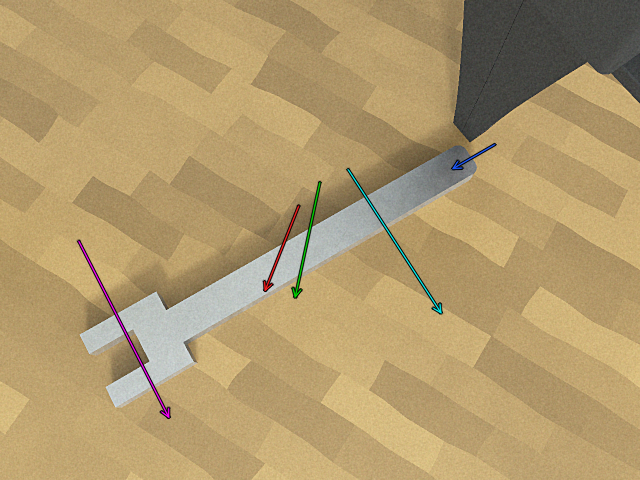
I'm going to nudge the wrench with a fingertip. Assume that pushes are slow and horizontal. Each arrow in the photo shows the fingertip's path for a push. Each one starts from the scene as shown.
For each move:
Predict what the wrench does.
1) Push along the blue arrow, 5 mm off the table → It slides along with almost no turn.
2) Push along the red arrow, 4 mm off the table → It slides along with almost no turn.
